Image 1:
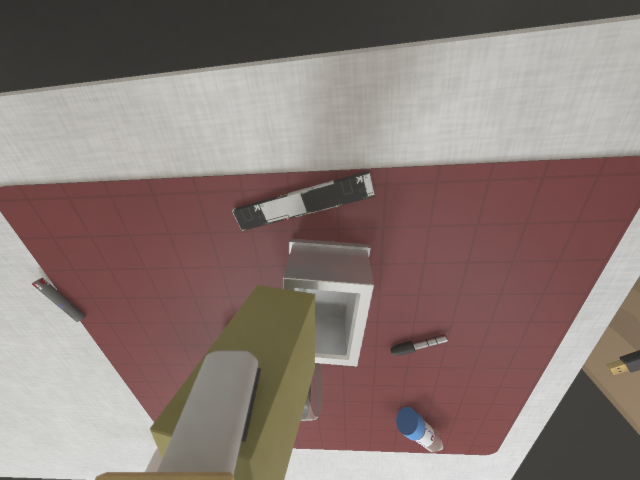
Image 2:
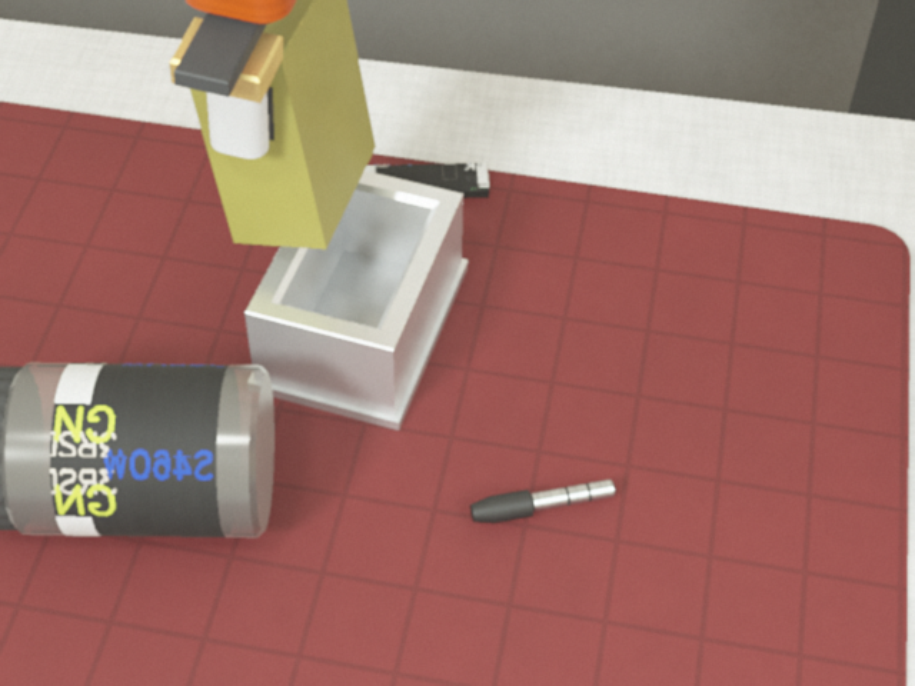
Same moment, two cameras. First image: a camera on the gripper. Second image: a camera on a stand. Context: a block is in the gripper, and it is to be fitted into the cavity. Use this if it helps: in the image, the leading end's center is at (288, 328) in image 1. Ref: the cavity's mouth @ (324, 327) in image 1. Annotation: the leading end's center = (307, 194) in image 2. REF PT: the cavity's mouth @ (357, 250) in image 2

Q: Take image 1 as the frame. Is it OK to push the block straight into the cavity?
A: Not yet. Swing the block's tail end 10° to the right and 4° away from the viewer, pivoting on its leading end. Twist it 3° clockwise, as seen from its tail end. Move the block 22.9 mm to the right and 9.0 mm away from the viewer. Then guide it straight in.
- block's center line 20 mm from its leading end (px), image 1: (275, 355)
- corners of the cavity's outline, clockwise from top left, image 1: (297, 290), (357, 295), (346, 358), (296, 353)
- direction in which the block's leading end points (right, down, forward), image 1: [0.22, -0.39, 0.89]
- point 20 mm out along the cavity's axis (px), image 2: (355, 211)
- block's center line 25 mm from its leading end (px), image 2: (293, 137)
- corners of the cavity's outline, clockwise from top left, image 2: (339, 182), (432, 204), (377, 324), (278, 299)
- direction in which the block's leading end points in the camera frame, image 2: [0.13, 0.73, 0.68]
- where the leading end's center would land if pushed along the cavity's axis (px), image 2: (309, 217)
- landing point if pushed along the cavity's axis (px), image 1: (290, 313)
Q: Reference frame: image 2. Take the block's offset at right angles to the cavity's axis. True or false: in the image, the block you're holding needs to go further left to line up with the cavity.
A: False
